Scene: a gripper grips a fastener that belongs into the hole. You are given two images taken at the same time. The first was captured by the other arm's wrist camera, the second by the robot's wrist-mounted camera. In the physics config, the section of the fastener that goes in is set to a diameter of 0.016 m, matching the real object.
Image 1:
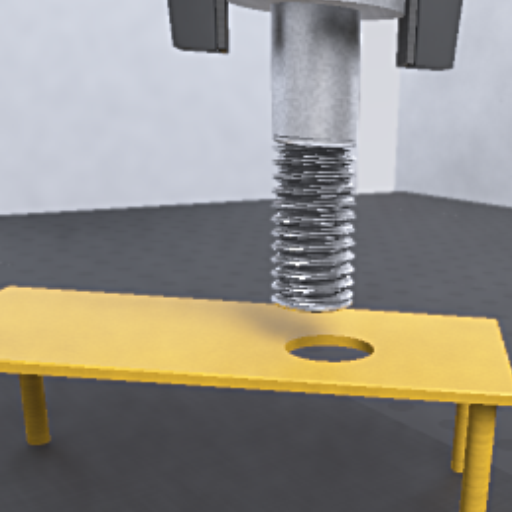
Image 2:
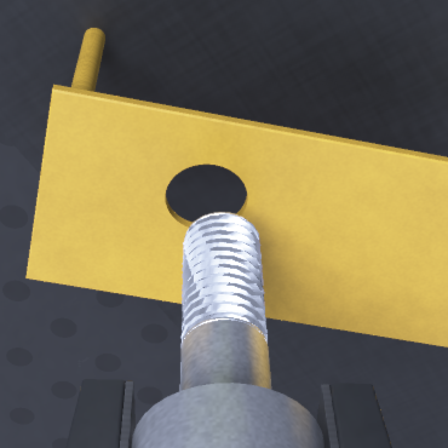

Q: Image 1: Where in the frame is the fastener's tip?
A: (312, 303)
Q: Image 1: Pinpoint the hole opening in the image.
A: (329, 347)
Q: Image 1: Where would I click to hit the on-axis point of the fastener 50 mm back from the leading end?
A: (316, 22)
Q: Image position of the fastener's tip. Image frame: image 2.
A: (221, 240)
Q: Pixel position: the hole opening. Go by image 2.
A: (206, 198)
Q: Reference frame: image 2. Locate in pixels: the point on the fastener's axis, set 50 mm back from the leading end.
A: (227, 438)
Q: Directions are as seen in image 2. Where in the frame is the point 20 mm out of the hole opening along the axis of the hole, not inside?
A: (206, 260)
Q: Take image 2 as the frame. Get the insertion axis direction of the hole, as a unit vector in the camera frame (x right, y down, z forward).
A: [0.02, -0.55, 0.83]
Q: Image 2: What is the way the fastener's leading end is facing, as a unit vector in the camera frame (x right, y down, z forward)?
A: [0.02, -0.55, 0.83]
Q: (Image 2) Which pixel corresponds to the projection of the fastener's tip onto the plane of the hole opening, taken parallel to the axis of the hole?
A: (220, 218)
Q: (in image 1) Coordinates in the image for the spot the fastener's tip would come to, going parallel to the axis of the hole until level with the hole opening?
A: (311, 339)
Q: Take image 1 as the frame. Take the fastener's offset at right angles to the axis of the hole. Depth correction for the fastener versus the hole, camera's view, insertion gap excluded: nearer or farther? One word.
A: nearer
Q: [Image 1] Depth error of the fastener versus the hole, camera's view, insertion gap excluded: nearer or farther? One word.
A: farther
